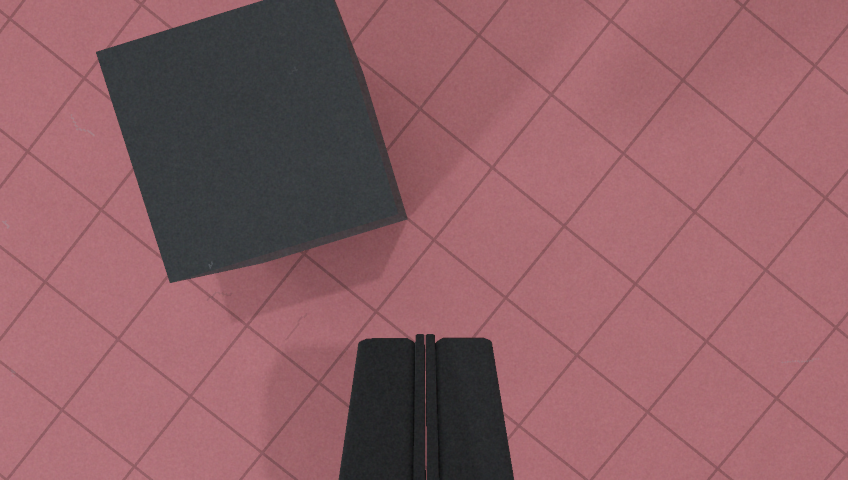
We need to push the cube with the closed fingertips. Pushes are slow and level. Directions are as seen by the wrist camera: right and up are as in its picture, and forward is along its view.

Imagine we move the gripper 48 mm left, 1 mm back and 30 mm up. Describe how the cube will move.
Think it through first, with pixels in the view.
The push goes from (425, 355) to (234, 239).
In the view, it goes mostly left.
The center of mass is at (287, 154). Projected to the push's height, it's at (257, 138).
The push's line passes below the center of mass.
Pushing left, below the center of mass, turns it clockwise.
Answer: It slides, and turns clockwise by about 20° (seen from above).

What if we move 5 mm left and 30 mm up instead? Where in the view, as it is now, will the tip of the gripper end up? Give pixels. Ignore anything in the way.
(407, 240)

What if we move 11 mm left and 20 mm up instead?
(383, 275)

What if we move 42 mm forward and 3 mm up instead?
(424, 313)

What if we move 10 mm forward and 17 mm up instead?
(425, 284)

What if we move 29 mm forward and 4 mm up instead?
(424, 318)

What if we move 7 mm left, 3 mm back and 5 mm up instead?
(398, 336)

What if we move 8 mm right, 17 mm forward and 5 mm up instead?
(453, 323)
